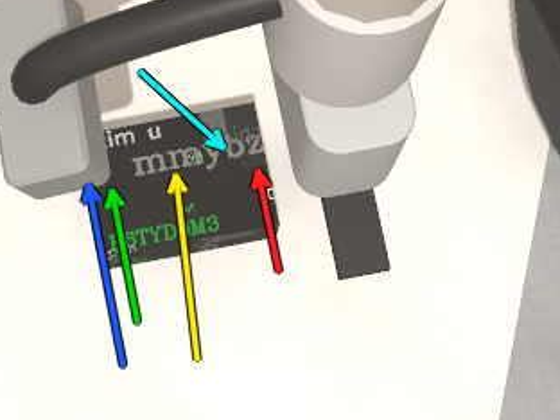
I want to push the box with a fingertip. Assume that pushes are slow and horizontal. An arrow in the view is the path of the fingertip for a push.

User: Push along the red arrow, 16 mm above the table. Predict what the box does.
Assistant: It slides, and turns counterclockwise by about 35° (seen from above).
